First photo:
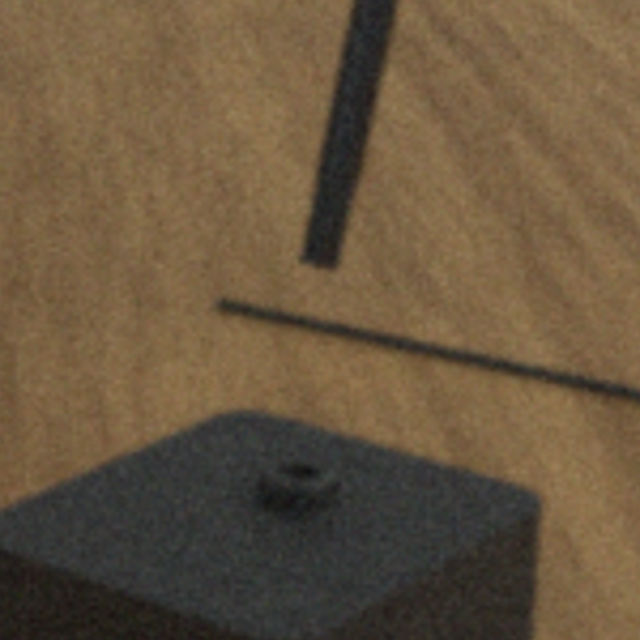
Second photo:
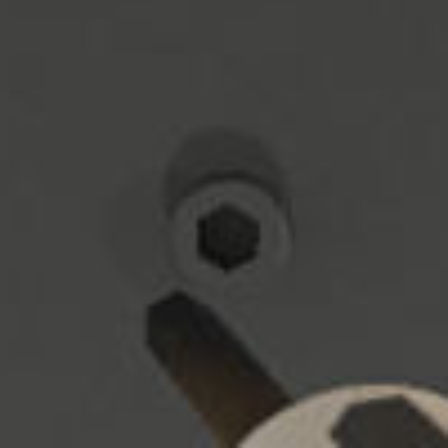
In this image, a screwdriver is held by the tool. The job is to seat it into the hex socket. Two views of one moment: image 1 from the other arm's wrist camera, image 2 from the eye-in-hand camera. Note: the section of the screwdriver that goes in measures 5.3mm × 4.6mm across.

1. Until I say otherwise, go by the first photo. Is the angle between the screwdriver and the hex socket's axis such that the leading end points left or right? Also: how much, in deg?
Left, 10 degrees
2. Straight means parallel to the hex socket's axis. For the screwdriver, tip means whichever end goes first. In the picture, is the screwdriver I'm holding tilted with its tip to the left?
Yes
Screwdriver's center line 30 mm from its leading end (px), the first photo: [373, 13]
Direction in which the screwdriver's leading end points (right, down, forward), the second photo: [-0.34, -0.16, 0.93]
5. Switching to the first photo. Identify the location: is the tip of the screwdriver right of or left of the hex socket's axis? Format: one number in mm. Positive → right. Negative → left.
+2
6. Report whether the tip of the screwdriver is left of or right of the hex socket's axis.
Right
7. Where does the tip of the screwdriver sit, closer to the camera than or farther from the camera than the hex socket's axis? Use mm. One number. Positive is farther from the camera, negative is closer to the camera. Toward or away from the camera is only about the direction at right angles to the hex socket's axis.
-3
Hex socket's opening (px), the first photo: [298, 470]
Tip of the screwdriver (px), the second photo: [176, 324]
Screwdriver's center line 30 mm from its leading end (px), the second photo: [251, 416]
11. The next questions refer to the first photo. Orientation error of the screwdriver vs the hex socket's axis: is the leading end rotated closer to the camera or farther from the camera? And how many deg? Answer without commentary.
Closer, 11 degrees
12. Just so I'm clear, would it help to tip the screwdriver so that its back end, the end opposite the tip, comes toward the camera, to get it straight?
Yes
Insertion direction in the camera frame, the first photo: [-0.03, 0.95, 0.30]
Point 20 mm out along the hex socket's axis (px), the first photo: [304, 313]
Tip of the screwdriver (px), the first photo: [318, 266]
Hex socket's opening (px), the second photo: [227, 238]
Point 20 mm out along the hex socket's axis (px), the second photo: [202, 274]
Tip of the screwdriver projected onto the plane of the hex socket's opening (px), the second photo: [212, 270]
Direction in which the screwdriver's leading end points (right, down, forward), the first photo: [-0.21, 0.97, 0.10]
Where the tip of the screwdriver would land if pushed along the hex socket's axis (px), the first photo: [311, 478]
